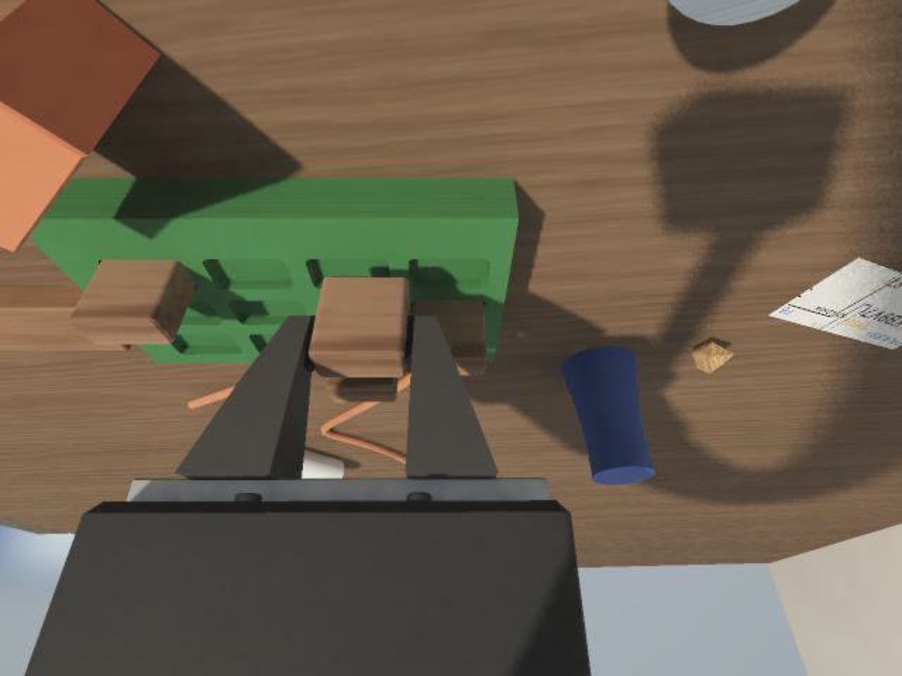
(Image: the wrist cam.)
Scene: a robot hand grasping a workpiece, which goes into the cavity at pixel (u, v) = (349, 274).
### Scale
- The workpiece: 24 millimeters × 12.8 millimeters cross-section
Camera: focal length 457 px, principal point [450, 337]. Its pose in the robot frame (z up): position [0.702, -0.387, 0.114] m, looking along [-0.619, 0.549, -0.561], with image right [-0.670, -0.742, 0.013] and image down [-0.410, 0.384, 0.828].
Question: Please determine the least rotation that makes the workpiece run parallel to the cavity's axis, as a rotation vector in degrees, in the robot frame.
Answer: [0, 0, 0]
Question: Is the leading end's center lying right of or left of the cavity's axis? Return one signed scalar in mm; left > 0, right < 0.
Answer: -6.0
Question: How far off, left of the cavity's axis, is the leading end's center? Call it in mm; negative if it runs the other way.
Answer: -6.0
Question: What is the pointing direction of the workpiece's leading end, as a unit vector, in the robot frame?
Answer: [-0.01, 0.00, -1.00]
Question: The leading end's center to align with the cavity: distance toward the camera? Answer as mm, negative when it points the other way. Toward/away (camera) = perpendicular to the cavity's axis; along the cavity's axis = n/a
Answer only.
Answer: -6.5
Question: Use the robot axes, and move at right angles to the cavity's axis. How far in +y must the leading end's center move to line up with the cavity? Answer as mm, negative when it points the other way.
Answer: 8.8
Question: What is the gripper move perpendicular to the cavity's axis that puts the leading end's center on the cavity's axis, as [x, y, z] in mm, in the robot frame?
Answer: [1.4, 8.8, 0.0]
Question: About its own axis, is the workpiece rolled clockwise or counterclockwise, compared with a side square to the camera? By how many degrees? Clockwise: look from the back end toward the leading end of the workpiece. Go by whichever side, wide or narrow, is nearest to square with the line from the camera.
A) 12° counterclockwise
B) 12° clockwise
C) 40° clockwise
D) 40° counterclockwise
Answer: A
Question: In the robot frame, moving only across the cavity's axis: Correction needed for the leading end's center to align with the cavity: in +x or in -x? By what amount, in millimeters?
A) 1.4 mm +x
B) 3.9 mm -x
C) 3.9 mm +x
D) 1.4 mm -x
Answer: A
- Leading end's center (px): [368, 289]
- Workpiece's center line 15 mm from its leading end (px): [363, 332]
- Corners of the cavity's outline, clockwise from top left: [303, 259], [387, 258], [392, 288], [314, 289]
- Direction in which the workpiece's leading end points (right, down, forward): [-0.01, -0.82, 0.57]
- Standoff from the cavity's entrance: 10.4 mm
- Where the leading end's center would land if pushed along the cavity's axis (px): [371, 263]
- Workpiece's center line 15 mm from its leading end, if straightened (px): [363, 332]
